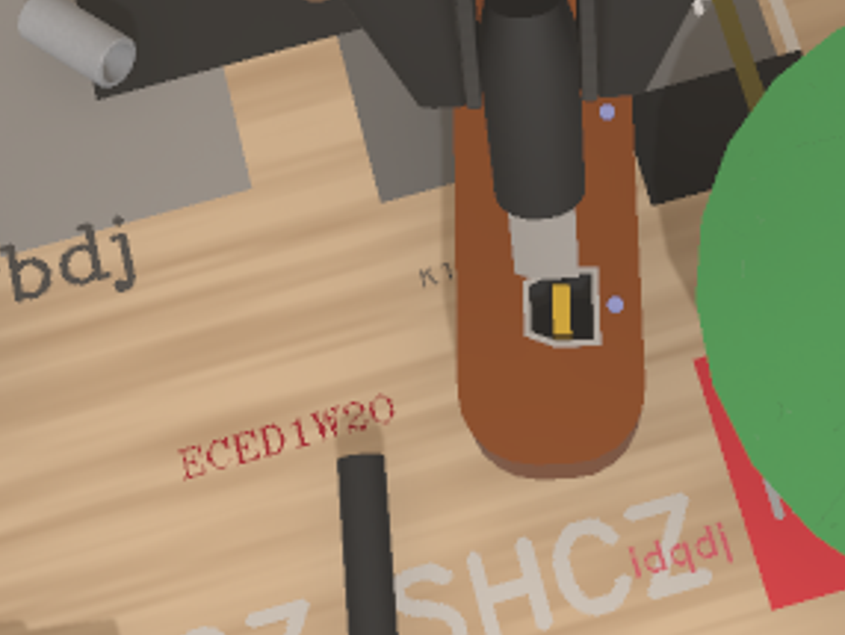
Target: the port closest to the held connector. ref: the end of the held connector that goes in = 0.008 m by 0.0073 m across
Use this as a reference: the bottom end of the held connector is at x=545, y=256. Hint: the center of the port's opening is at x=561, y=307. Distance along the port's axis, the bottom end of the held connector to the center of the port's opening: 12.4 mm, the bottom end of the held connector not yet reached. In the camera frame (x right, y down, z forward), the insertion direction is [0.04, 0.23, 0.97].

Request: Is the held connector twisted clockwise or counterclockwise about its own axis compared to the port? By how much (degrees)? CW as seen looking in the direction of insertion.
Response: 2° counterclockwise
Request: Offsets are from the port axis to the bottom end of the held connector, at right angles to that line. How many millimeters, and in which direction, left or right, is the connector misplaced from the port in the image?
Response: 1 mm, left
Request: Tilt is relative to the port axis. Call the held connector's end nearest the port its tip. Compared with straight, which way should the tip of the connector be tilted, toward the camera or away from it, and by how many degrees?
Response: Away from the camera, 27°
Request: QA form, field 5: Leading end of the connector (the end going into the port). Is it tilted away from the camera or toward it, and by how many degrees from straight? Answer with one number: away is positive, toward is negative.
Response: -27°
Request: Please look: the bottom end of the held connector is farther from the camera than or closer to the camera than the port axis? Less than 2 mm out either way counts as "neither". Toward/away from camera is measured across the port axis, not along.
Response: Farther
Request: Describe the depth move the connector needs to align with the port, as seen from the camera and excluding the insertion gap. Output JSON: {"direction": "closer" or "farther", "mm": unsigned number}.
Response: {"direction": "closer", "mm": 3}
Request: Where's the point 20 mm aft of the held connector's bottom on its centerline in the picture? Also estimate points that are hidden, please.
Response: x=534, y=122
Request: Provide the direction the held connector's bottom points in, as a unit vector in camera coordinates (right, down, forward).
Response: [0.07, 0.65, 0.76]
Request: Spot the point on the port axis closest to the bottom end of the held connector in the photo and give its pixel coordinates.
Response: x=559, y=279
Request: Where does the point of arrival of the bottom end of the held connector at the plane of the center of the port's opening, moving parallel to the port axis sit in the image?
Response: x=548, y=285
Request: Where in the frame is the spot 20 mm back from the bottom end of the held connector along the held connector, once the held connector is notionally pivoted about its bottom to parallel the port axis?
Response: x=540, y=197
